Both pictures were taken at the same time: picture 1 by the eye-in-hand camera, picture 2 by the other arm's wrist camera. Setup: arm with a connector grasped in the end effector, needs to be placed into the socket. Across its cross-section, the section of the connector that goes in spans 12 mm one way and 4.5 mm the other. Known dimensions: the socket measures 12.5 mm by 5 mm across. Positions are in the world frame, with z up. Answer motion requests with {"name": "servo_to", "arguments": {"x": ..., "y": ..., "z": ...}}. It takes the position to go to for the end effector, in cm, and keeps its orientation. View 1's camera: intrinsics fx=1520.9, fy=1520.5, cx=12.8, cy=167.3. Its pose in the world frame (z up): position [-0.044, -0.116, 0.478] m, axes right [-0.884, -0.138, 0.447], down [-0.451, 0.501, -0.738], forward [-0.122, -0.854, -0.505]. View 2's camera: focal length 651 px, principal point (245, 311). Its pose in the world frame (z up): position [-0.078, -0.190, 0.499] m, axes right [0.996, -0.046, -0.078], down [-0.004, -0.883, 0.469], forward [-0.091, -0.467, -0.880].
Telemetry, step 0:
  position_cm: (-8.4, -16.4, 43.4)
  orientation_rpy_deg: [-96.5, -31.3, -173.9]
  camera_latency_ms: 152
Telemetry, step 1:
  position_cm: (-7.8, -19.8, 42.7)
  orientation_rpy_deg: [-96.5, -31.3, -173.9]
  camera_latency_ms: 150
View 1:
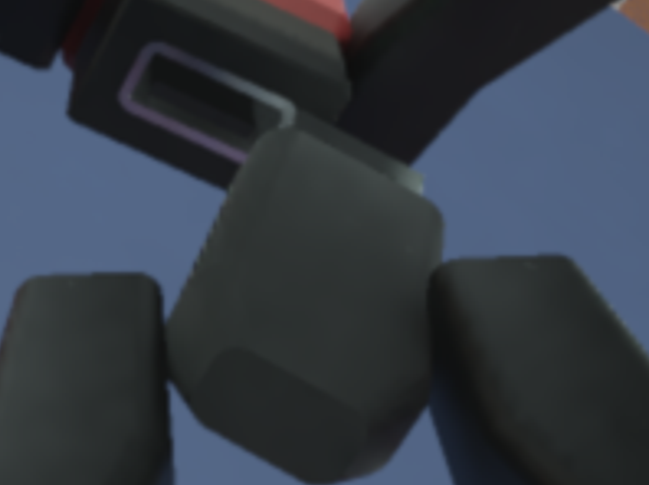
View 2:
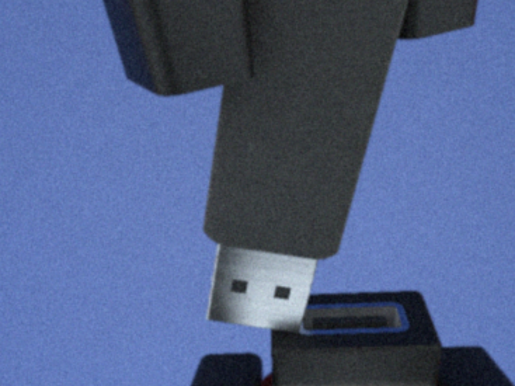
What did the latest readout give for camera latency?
150 ms

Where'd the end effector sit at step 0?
(-8.4, -16.4, 43.4)

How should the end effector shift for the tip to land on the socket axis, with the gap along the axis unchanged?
{"name": "servo_to", "arguments": {"x": -6.5, "y": -19.8, "z": 42.5}}
